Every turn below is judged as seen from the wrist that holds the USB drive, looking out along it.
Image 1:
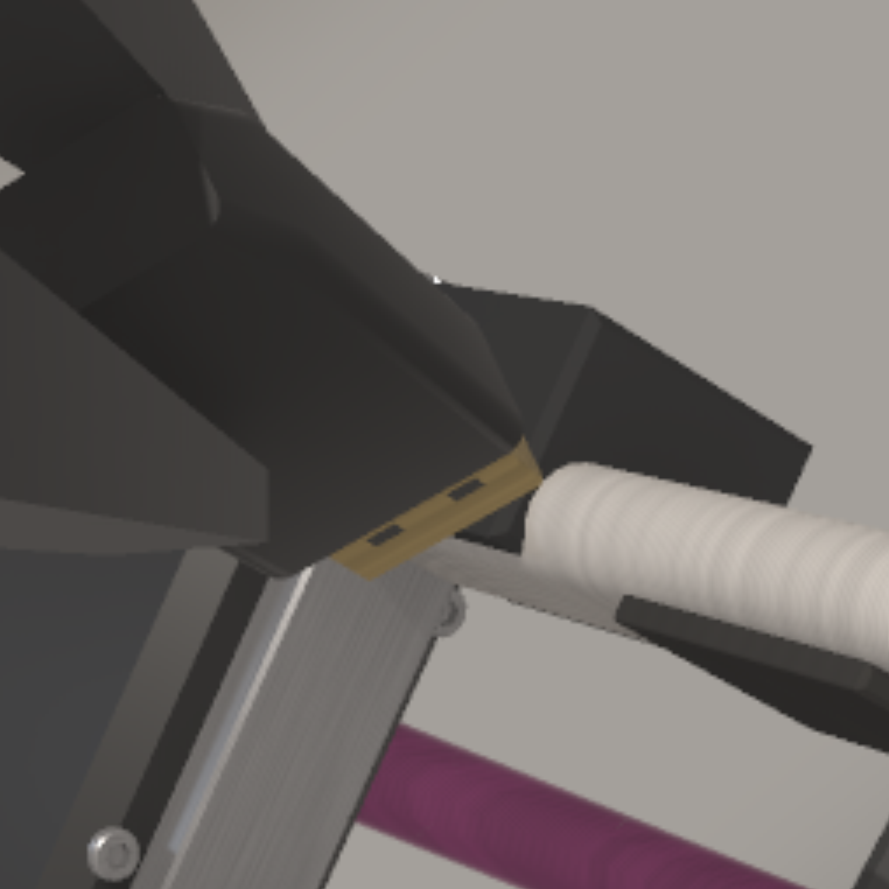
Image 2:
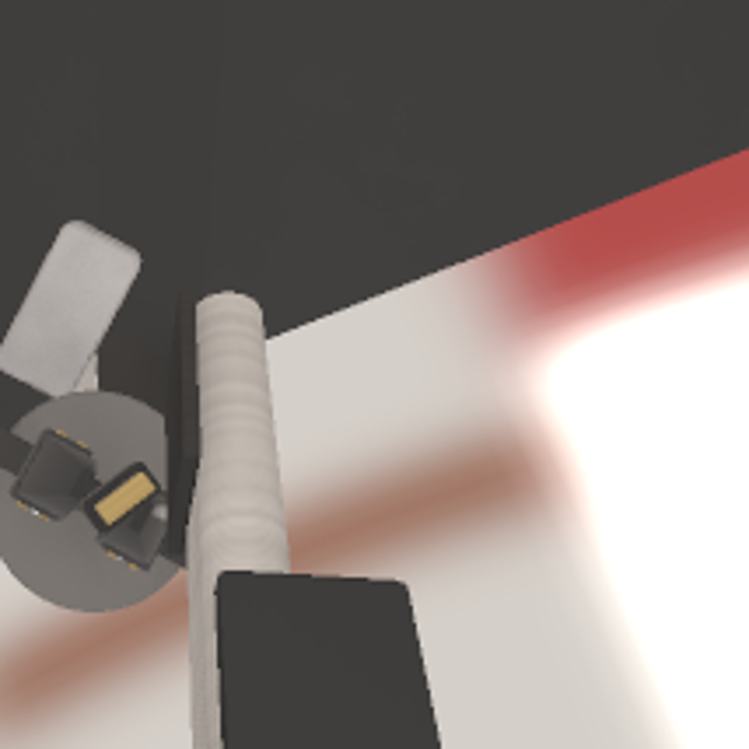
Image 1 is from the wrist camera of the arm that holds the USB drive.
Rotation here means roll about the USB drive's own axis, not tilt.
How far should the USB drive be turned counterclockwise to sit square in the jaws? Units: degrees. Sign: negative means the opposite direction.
-25
